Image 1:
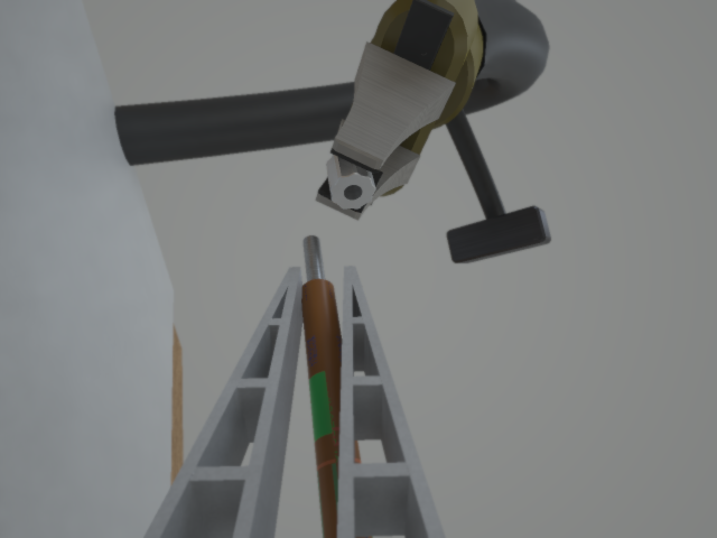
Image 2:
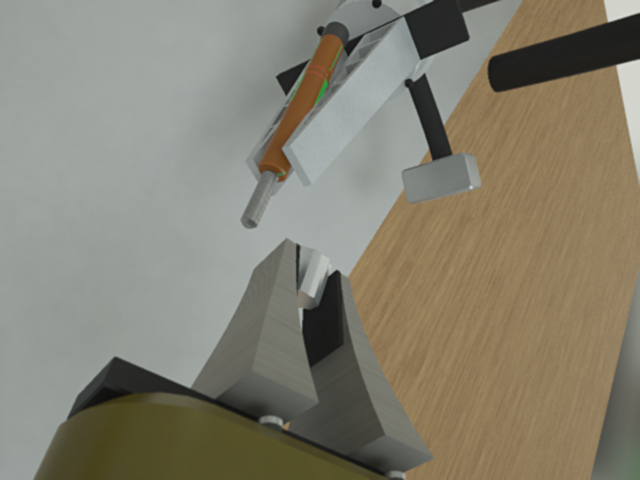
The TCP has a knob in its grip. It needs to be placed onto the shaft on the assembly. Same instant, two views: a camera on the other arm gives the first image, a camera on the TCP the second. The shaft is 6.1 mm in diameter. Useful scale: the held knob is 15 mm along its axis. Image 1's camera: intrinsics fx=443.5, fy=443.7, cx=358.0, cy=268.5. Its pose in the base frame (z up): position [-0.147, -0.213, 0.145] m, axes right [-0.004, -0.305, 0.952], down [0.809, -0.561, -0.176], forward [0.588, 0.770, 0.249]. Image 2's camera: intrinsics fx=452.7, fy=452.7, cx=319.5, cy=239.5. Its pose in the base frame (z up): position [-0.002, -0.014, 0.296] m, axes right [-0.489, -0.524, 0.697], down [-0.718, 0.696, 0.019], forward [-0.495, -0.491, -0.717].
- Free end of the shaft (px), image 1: [311, 238]
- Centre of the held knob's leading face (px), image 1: [353, 192]
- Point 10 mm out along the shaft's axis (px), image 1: [308, 220]
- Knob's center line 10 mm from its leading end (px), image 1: [349, 174]
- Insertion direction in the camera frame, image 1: [0.16, 0.74, -0.66]
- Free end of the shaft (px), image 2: [247, 226]
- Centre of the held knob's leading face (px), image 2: [309, 258]
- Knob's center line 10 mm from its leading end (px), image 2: [300, 284]
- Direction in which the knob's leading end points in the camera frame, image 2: [0.29, -0.82, 0.48]
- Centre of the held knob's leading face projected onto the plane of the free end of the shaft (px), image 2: [311, 251]
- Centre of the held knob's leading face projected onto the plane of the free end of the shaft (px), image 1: [354, 197]

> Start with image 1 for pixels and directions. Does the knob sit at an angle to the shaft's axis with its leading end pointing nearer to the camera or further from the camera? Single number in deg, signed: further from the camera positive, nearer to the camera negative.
0

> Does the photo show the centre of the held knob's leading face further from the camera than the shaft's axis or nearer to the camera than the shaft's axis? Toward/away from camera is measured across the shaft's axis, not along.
Nearer

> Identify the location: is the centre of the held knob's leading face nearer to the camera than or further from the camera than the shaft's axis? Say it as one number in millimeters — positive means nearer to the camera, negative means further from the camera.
15.7
